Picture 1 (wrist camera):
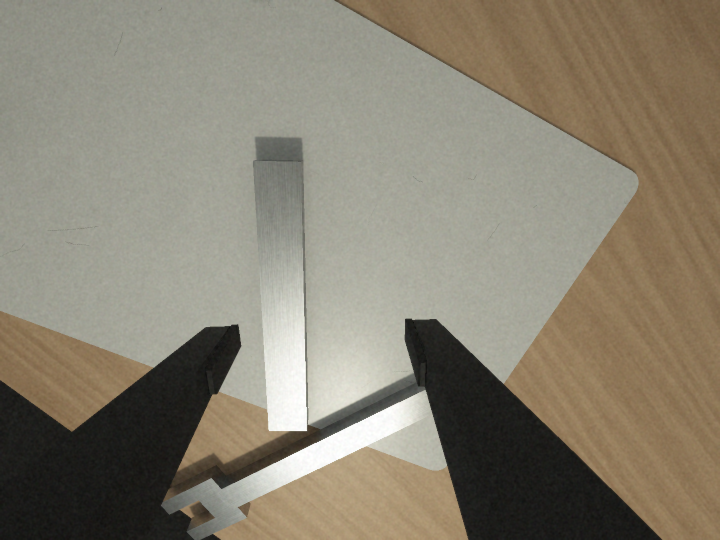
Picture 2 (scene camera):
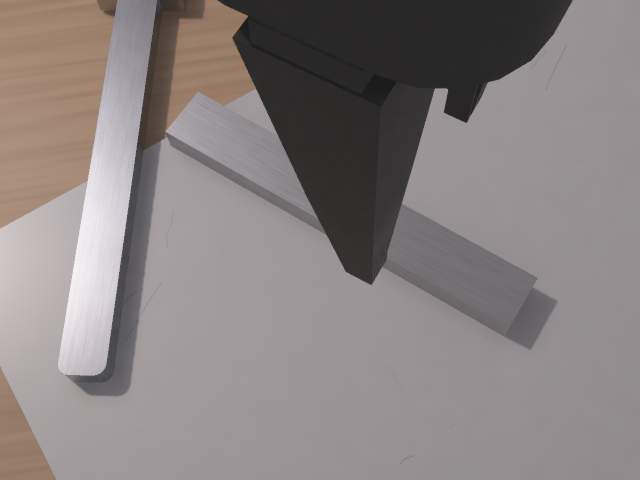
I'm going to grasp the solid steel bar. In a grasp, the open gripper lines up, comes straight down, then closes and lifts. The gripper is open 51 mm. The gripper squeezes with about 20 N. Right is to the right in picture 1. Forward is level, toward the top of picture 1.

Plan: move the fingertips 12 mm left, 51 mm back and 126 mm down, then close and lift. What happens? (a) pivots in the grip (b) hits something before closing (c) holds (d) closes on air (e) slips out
b
